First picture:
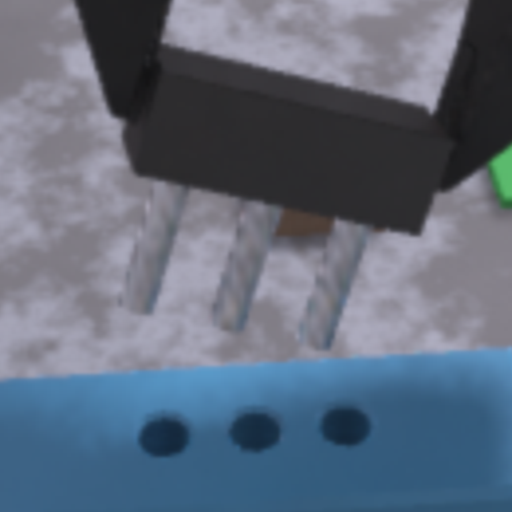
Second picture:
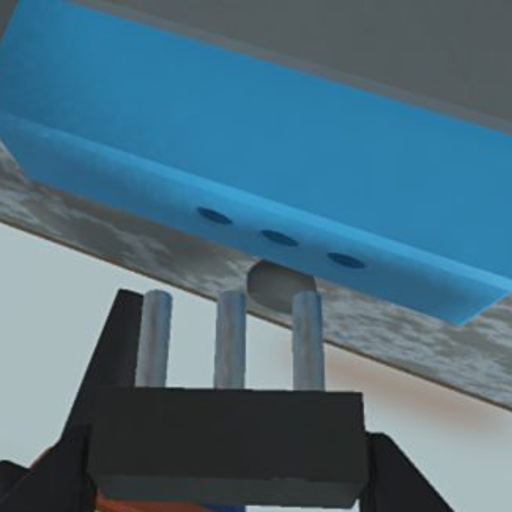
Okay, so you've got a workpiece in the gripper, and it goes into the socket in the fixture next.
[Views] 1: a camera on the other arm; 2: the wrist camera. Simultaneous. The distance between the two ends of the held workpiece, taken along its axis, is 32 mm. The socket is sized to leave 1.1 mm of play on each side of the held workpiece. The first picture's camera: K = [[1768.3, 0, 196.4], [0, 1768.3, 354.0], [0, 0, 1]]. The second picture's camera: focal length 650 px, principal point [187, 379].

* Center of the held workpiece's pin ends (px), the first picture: [225, 324]
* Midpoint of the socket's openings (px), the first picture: [255, 428]
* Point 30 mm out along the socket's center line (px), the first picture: [254, 260]
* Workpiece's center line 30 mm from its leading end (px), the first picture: [295, 106]
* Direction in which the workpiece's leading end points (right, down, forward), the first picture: [-0.27, 0.88, 0.40]
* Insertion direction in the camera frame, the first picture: [0.03, 0.70, 0.72]
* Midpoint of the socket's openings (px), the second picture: [278, 241]
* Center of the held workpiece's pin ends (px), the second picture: [231, 298]
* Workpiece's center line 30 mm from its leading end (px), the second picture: [226, 476]
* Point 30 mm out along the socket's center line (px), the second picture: [216, 403]
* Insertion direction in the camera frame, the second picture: [0.36, -0.93, 0.09]
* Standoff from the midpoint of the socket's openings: 14 mm
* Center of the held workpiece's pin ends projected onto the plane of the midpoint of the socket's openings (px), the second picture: [261, 222]
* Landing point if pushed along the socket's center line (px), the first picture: [227, 396]
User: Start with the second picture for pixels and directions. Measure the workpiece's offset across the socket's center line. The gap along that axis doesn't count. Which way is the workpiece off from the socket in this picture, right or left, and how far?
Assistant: Left, 4 mm
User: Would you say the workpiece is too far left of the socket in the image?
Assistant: Yes
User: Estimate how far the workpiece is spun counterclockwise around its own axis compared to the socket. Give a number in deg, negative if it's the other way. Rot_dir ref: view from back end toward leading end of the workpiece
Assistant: 2.4
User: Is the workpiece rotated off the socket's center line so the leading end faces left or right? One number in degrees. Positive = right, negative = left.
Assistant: -16.5
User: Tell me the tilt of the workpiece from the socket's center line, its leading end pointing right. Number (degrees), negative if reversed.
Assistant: -16.5
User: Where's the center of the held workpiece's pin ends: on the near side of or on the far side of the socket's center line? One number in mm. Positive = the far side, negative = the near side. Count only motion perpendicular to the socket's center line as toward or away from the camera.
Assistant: -6
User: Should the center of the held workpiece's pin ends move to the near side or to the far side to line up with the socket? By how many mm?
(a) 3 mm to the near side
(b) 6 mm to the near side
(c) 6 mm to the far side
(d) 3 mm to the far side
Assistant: c
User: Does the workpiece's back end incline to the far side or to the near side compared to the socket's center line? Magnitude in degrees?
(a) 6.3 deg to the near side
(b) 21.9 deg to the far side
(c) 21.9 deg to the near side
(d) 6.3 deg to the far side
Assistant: c
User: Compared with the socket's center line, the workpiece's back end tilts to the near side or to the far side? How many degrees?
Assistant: Near side, 21.9 deg
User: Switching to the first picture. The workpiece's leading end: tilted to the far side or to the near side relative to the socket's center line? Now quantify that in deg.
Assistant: Near side, 21.5 deg
